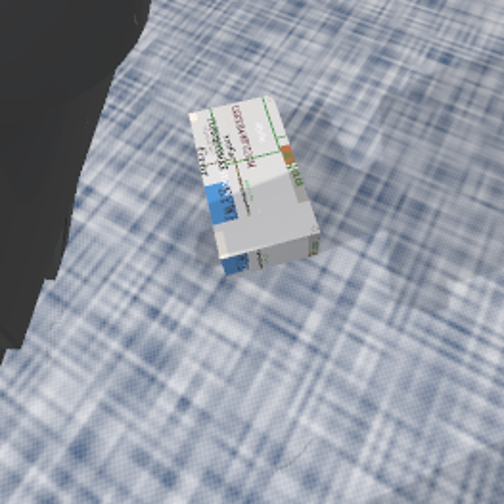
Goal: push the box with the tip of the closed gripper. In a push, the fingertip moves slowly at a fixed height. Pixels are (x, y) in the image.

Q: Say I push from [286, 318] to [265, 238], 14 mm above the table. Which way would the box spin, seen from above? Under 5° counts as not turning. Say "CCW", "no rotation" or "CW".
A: no rotation
